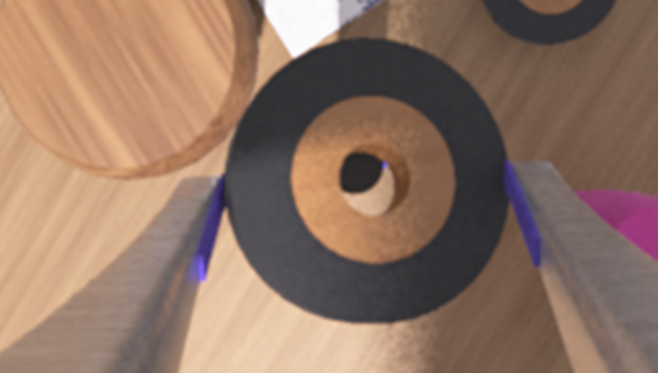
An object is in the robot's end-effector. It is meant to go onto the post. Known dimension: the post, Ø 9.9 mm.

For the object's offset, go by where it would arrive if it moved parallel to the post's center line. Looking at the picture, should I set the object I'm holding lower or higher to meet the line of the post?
higher
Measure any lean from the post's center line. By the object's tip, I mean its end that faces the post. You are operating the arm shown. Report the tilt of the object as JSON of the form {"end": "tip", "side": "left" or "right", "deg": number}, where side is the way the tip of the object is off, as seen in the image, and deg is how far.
{"end": "tip", "side": "left", "deg": 14}
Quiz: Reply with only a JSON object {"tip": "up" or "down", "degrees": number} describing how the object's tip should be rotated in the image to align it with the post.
{"tip": "up", "degrees": 11}
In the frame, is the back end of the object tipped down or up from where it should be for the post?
up
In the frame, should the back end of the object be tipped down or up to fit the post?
down
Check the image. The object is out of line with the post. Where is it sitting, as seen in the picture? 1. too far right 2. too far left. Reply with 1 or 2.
1
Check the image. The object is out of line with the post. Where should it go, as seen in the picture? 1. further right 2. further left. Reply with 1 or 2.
2
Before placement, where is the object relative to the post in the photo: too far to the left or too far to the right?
It's too far to the right.
